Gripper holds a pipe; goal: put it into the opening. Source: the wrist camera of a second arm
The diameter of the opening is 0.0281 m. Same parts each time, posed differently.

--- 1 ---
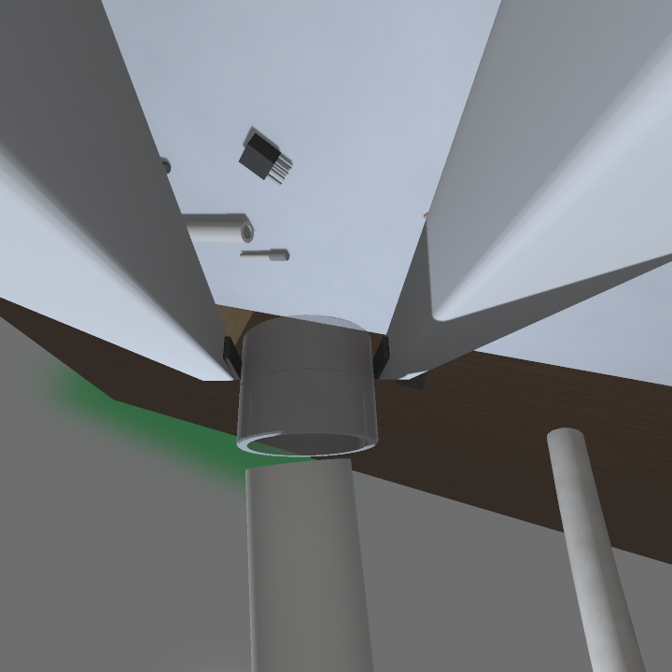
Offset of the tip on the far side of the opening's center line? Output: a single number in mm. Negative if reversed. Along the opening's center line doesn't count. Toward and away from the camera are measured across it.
3.6

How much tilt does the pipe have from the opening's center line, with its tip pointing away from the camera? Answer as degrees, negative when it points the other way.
-5.3

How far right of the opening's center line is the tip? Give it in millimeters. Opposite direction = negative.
-2.2

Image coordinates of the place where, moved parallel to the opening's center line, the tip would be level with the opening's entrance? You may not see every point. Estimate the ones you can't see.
[298, 448]

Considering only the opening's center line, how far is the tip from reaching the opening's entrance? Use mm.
3.7 mm

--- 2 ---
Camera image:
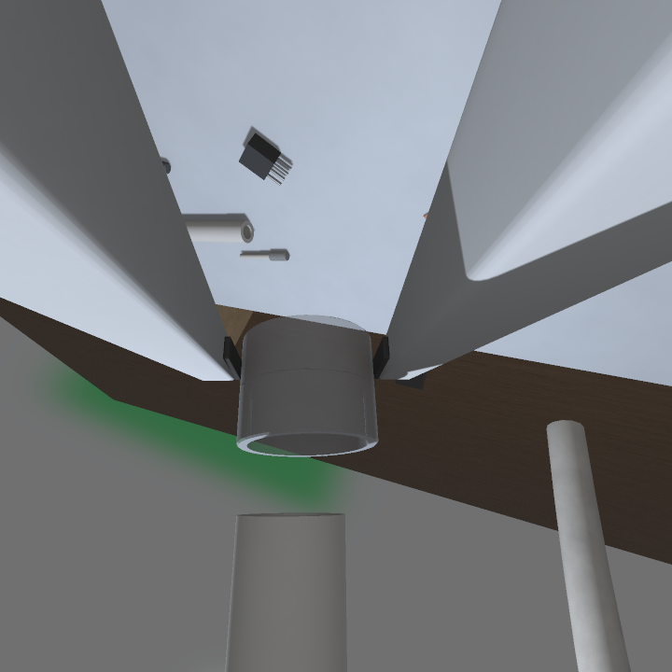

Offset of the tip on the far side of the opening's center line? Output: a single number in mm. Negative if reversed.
5.8

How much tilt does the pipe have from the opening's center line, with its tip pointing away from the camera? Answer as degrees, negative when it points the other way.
-3.5

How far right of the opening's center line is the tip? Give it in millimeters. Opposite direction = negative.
-3.8

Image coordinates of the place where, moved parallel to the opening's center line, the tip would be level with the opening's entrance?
[292, 450]

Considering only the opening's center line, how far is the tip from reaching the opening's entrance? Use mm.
14.5 mm

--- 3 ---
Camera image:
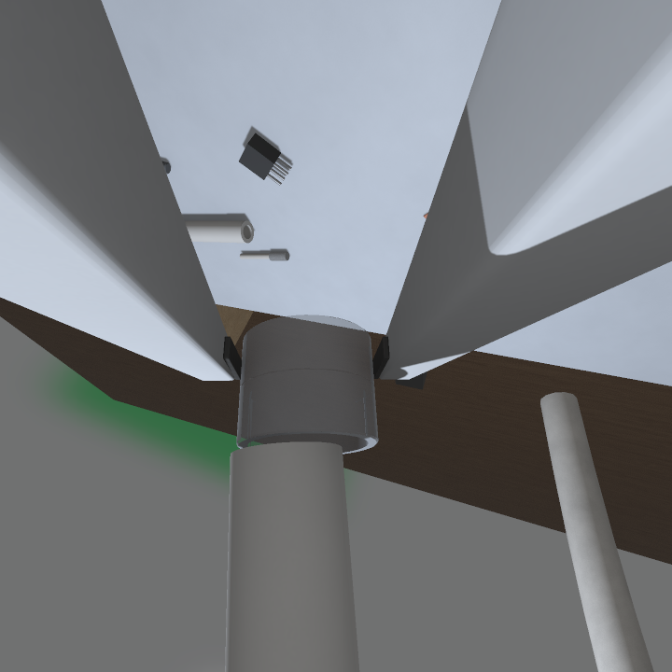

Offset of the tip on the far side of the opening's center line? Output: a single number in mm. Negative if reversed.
-2.7

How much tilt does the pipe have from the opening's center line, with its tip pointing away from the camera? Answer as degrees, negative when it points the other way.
-0.8

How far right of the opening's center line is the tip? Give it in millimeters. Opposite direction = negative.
-4.8

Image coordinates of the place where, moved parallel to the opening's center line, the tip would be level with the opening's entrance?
[287, 444]

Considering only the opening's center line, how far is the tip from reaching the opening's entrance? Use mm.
1.7 mm

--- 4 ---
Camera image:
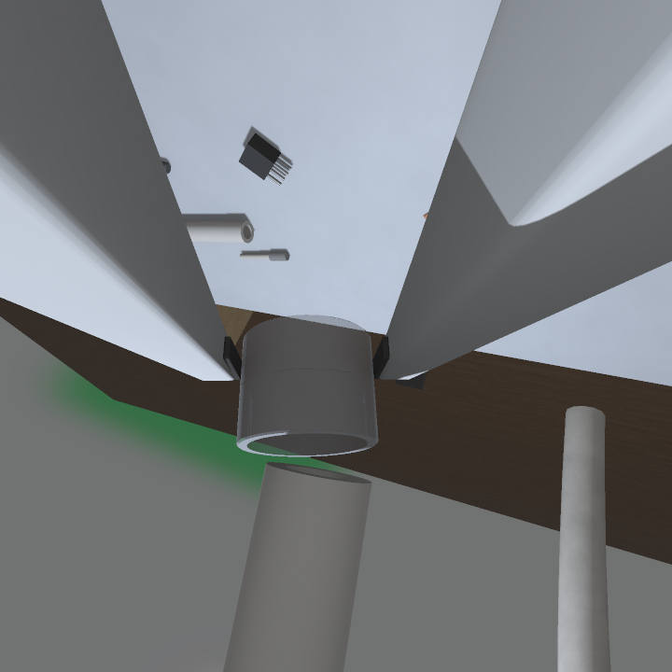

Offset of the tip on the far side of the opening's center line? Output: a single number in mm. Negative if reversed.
1.6

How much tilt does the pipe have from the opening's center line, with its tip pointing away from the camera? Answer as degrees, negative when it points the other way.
-11.4

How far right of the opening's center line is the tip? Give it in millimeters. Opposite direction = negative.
2.4

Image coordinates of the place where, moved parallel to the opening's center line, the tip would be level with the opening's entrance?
[318, 446]

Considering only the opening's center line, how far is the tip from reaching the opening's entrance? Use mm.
5.8 mm

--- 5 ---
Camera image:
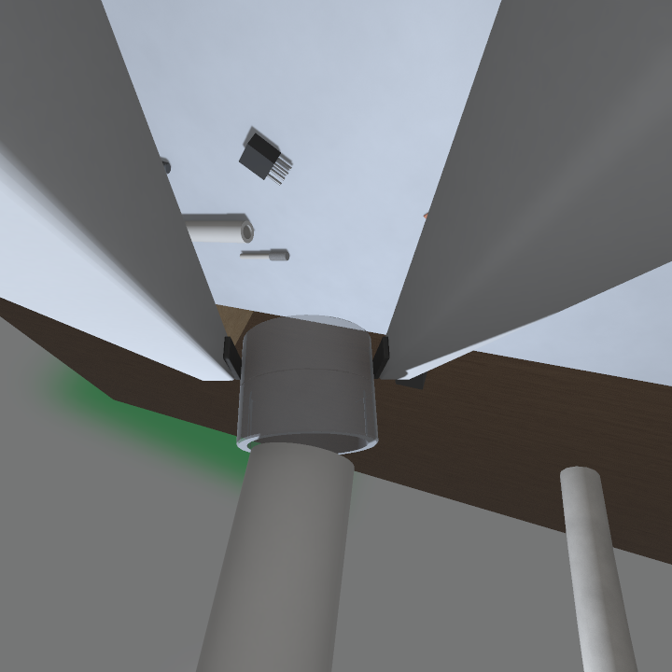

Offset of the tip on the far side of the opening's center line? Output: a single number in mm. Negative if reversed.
3.3

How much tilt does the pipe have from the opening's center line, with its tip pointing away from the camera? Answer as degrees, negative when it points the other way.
7.7

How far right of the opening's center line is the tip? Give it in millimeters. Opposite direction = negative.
-1.4

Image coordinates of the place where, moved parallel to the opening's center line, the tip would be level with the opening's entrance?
[302, 448]

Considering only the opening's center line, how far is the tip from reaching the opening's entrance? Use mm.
2.9 mm

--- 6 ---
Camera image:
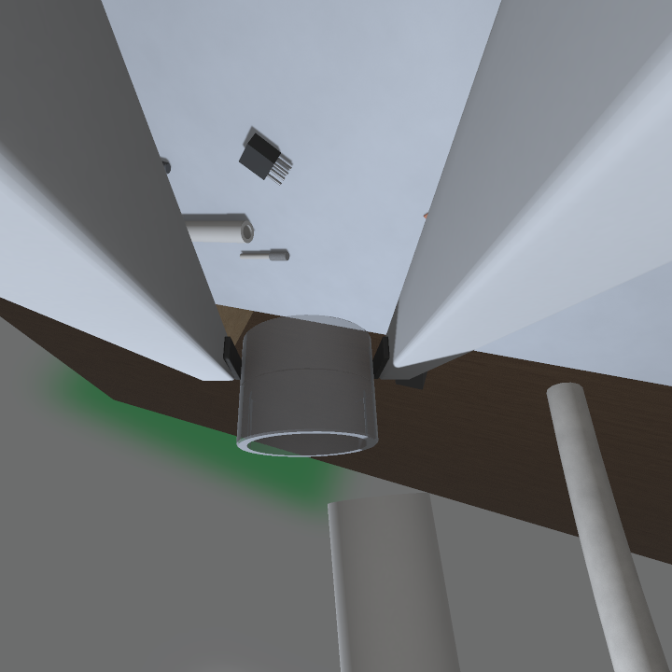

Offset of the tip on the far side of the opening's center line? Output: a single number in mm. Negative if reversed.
10.0

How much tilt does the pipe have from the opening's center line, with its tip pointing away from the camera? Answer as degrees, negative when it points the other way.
-0.3

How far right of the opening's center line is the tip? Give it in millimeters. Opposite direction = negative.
16.2

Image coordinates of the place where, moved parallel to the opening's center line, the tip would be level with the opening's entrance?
[374, 450]

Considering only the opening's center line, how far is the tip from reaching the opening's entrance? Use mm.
11.6 mm

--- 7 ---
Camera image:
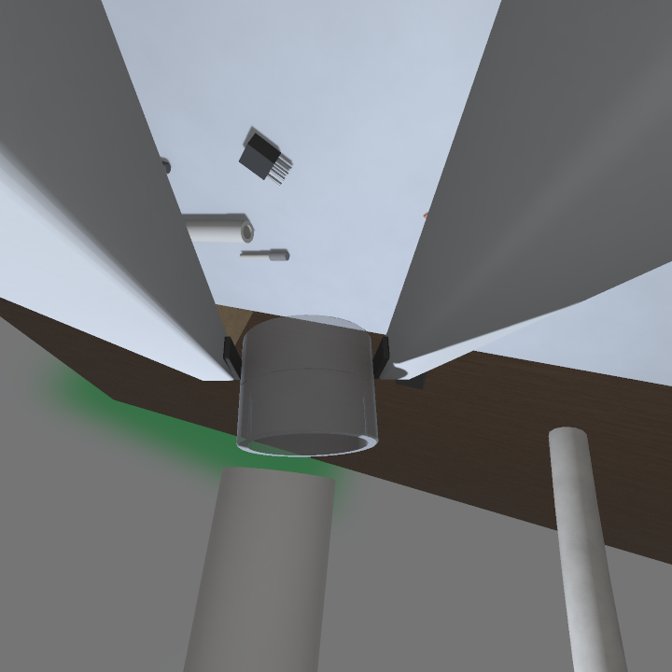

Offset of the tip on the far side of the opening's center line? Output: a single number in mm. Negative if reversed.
-2.4

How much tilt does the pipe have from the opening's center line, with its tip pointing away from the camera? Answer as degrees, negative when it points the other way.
-2.6

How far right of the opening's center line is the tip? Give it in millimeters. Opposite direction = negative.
-6.4

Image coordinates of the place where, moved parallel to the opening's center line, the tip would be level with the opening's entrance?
[280, 444]

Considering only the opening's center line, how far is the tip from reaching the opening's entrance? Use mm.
6.6 mm

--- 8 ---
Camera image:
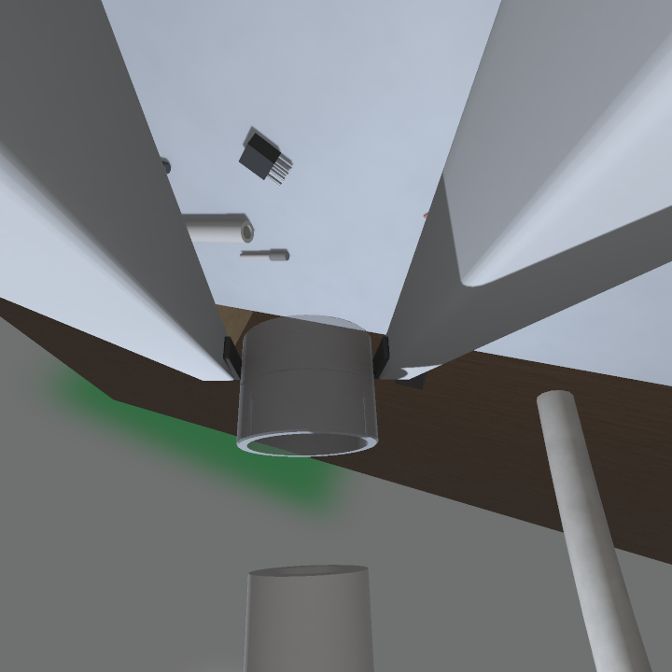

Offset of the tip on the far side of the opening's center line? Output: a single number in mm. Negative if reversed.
0.0

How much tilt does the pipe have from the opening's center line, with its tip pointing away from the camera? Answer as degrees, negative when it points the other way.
0.0

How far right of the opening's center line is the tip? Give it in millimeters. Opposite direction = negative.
0.0

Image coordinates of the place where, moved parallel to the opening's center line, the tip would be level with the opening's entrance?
[308, 445]

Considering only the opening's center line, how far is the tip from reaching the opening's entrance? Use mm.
25.5 mm
